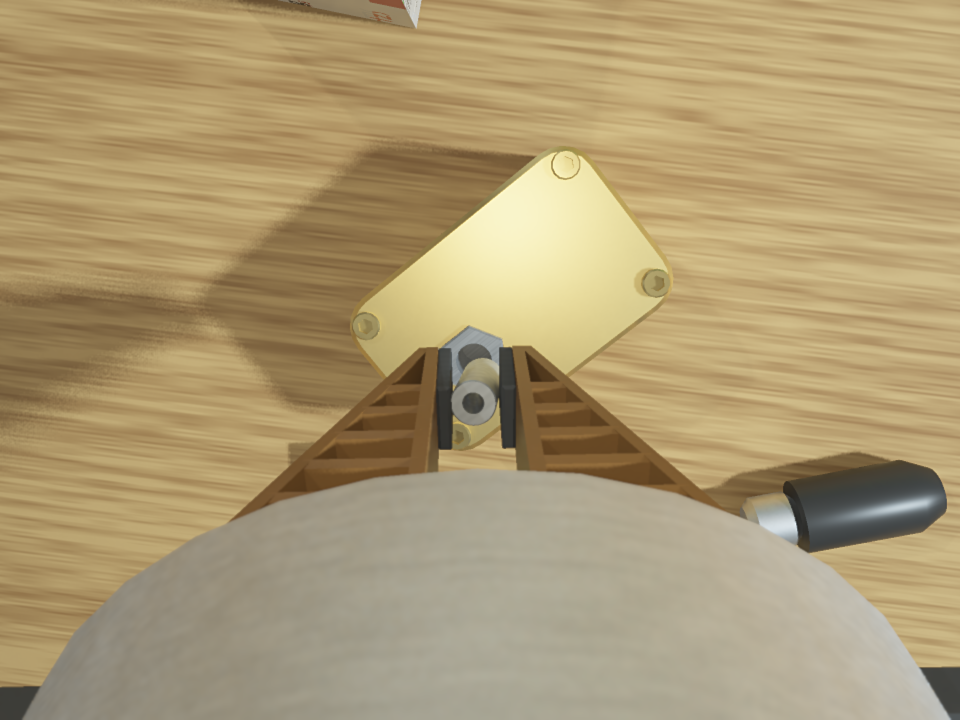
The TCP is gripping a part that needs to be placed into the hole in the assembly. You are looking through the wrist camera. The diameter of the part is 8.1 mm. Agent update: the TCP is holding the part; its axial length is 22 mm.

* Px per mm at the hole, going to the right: 4.3
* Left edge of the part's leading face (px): [462, 377]
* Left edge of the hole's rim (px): [456, 361]
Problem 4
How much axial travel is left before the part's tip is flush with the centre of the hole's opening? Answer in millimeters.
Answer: Can't tell exactly from nearly end-on: about 16 to 36 mm. A side view would help.
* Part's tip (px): [482, 378]
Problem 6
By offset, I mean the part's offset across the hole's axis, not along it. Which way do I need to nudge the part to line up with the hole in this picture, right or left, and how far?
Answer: Left, 2.9 mm
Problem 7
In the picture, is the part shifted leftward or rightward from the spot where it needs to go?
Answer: It's shifted rightward.
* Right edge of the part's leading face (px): [503, 378]
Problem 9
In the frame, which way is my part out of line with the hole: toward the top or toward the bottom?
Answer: top
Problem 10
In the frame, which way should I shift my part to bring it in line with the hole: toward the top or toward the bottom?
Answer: bottom
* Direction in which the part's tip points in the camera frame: [0.08, -0.17, 0.98]
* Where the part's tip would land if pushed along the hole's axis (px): [486, 354]
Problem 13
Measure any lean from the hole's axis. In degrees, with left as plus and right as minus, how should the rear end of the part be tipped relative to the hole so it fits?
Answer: -3°
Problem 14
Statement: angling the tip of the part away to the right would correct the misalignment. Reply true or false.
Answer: false
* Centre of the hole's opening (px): [474, 361]
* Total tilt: 3°
